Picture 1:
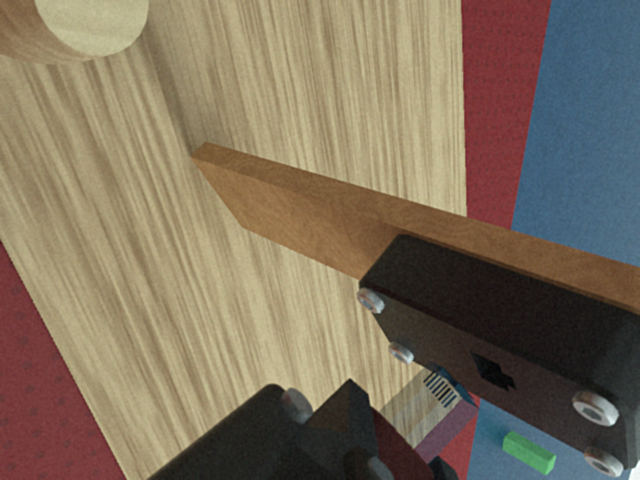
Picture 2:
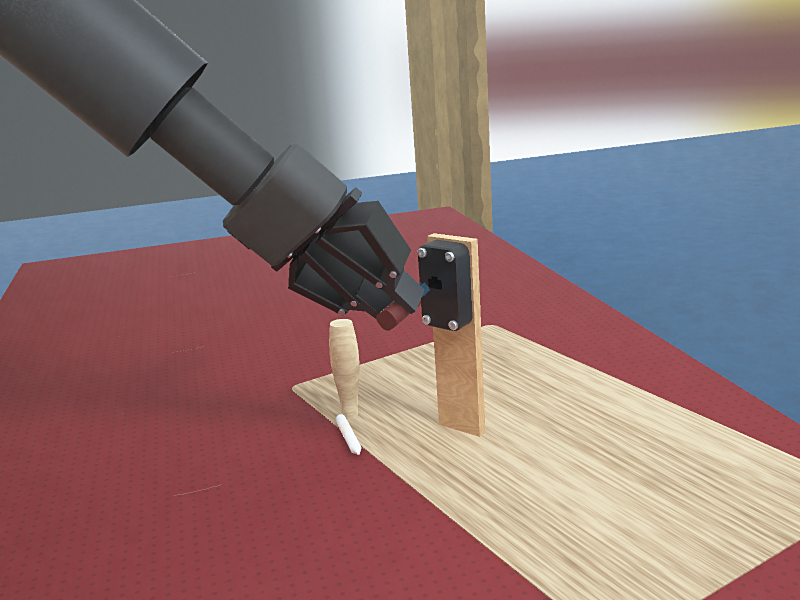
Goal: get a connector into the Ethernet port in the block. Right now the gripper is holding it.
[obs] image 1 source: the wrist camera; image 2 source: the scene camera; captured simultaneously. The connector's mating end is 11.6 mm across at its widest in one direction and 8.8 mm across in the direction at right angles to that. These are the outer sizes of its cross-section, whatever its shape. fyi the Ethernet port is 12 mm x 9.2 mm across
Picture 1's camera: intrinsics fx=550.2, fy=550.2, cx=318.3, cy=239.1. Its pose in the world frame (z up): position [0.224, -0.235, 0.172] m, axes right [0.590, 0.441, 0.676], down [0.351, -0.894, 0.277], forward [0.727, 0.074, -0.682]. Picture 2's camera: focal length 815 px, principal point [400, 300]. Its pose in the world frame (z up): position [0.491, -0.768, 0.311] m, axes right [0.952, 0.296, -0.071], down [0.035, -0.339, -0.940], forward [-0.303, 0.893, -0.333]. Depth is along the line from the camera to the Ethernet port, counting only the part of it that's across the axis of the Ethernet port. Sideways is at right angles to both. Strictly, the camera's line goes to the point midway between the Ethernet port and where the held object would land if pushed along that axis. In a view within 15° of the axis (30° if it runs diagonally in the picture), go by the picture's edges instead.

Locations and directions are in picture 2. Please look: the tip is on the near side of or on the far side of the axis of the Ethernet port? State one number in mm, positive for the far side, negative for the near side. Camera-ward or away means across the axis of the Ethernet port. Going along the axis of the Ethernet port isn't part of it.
5.5

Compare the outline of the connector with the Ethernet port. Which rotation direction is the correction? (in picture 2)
Clockwise

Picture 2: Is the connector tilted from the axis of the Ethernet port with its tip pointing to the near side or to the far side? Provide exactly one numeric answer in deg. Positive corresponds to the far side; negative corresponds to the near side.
-5

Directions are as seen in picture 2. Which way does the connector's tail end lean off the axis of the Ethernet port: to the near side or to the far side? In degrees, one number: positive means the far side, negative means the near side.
5

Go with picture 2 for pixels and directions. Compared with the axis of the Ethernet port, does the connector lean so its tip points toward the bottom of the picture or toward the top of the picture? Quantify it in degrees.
10° up

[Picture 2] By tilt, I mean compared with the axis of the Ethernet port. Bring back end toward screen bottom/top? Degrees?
Toward screen top, 10°
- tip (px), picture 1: [454, 384]
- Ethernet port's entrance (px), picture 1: [489, 371]
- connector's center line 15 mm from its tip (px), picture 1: [401, 438]
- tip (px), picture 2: [423, 289]
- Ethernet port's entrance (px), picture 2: [435, 284]
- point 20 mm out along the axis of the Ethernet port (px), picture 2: [418, 292]
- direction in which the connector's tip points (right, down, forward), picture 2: [0.58, -0.48, 0.66]
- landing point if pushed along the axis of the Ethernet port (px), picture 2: [429, 286]
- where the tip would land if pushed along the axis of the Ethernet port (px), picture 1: [475, 354]

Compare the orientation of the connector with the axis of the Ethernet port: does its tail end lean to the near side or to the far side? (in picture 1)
far side

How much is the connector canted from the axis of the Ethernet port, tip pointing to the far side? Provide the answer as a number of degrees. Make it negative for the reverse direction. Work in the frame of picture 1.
-5

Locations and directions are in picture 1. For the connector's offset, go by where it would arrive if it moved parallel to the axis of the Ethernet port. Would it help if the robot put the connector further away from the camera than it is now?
Yes

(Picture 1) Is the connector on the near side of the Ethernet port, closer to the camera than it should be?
Yes

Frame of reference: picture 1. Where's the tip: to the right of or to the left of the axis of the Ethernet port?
left

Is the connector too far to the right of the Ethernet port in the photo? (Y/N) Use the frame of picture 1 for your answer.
N

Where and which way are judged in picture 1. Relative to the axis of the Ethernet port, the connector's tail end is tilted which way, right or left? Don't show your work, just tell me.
left
